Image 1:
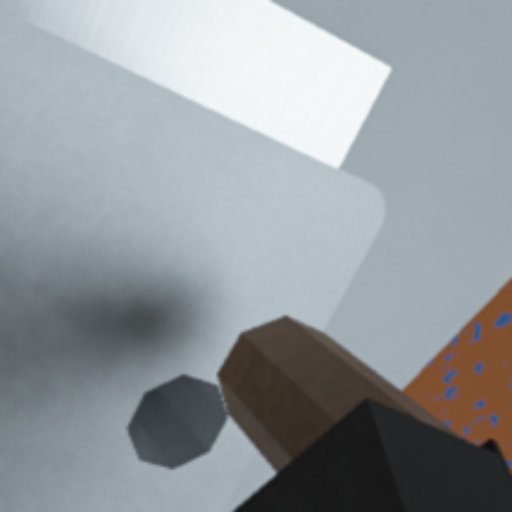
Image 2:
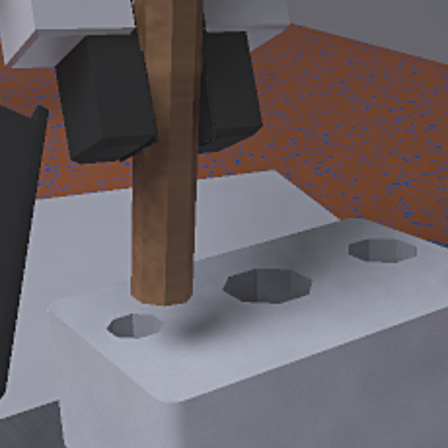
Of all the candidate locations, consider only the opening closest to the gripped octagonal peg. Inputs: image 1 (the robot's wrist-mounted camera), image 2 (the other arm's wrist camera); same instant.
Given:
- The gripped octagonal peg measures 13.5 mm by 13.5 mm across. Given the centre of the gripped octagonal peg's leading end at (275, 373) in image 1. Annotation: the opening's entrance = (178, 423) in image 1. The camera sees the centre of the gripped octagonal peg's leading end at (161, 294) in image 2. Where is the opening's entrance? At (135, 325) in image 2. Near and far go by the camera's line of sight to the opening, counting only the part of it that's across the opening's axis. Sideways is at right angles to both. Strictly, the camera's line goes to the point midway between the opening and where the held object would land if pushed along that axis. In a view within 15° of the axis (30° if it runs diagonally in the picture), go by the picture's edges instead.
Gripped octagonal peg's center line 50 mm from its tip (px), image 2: (167, 78)
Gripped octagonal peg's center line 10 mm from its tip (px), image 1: (314, 410)
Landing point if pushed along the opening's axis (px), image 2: (165, 346)
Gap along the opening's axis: 13.5 mm
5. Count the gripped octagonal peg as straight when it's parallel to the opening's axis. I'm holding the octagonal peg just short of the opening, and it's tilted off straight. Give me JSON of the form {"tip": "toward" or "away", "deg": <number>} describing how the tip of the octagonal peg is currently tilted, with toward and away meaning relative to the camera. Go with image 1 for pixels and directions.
{"tip": "away", "deg": 5}
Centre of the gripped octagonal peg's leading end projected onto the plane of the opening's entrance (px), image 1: (224, 329)
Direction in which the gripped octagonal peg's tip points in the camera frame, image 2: [-0.01, 0.94, 0.33]
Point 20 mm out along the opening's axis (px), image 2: (129, 252)
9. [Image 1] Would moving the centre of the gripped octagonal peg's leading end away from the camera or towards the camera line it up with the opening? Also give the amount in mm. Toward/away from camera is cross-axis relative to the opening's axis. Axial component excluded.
Away, 6.1 mm
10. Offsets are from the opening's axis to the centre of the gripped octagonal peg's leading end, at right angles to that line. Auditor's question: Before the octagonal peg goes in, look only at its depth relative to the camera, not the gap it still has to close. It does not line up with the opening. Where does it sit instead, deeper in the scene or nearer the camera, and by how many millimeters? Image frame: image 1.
Nearer the camera, 6.1 mm
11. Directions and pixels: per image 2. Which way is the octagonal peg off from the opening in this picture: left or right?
right
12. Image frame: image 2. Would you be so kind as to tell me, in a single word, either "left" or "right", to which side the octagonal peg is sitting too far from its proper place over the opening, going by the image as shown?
right
